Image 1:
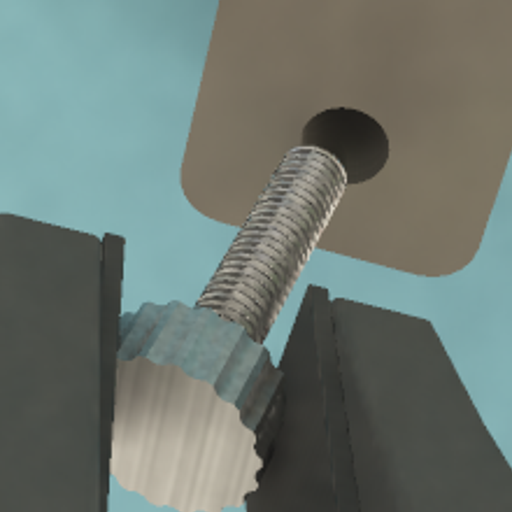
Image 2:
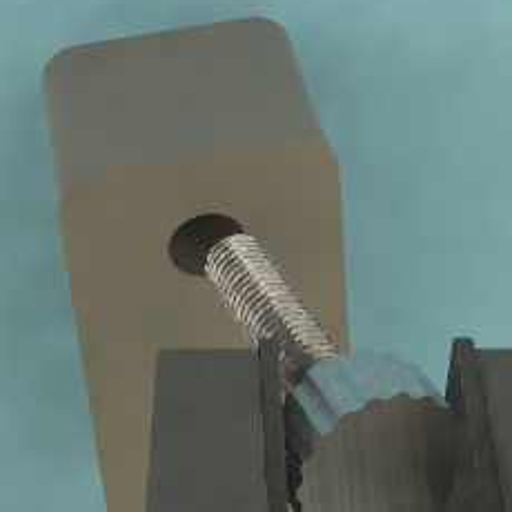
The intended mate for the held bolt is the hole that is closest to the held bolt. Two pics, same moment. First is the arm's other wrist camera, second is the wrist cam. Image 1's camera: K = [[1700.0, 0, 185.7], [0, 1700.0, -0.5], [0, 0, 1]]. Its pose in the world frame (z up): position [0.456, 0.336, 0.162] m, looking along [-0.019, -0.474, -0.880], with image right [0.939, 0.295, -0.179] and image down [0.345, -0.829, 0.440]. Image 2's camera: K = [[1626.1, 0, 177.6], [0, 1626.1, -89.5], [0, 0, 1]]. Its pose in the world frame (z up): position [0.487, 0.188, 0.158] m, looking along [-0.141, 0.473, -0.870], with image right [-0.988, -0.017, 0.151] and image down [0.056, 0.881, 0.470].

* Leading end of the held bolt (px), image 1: [314, 172]
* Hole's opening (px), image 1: [344, 146]
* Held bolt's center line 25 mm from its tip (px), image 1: [175, 417]
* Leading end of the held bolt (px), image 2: [234, 260]
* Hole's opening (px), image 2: [207, 245]
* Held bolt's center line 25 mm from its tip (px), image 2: [371, 457]
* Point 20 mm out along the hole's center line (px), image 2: [255, 433]
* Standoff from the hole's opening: 3.1 mm
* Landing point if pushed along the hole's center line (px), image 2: [226, 234]
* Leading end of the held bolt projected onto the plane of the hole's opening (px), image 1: [319, 149]
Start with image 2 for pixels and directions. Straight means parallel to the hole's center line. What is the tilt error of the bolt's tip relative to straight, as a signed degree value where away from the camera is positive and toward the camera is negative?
+6°
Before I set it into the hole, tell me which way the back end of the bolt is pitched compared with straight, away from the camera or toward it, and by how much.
Toward the camera by 6°
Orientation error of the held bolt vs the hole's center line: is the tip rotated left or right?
Left
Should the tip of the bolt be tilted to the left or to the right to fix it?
The tip should be tilted to the right.
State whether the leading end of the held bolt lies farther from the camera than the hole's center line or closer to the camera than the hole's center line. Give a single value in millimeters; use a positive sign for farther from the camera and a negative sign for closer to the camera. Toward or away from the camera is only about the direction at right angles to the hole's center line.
-0.6
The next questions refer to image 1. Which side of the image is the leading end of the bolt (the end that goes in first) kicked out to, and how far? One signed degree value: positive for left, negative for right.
-11°
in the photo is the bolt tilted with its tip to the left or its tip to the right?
right
